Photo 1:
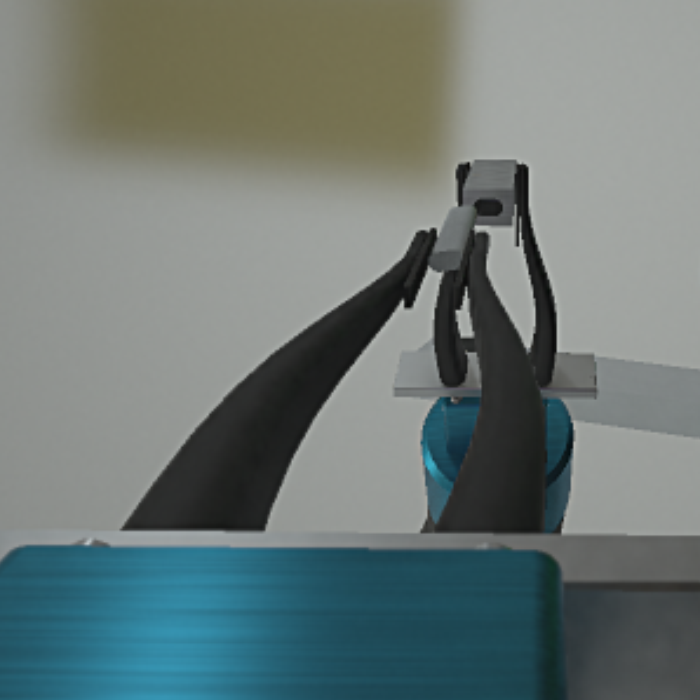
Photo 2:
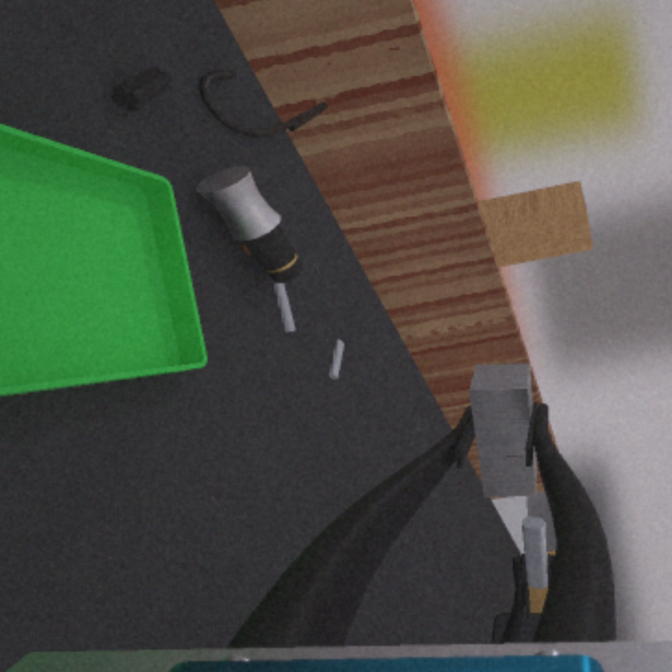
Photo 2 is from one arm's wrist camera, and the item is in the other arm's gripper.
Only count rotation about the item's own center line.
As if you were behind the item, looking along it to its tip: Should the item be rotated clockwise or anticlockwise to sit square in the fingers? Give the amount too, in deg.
10° clockwise
